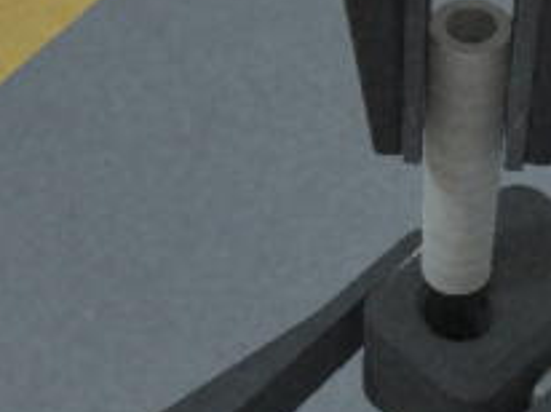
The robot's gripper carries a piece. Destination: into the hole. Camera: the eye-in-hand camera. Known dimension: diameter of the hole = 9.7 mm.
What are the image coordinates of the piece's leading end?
(455, 266)

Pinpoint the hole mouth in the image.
(459, 306)

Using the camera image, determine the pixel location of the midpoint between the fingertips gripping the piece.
(465, 119)

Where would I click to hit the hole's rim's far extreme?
(462, 277)

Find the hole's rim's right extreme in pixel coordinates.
(495, 311)

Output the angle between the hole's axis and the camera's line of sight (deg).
34

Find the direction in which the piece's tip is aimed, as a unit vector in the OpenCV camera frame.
[0.05, 0.67, 0.74]

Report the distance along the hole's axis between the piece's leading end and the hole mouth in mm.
0 mm

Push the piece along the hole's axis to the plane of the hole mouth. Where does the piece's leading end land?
(455, 267)

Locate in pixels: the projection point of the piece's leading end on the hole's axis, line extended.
(459, 305)

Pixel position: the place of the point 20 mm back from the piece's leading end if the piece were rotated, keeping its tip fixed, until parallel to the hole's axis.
(466, 172)

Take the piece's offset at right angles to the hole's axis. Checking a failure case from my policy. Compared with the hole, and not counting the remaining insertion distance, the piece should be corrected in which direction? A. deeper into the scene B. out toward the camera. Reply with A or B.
B

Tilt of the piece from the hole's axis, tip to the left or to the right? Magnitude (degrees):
2° right

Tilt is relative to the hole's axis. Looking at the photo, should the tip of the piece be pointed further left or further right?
It should be pointed further left.
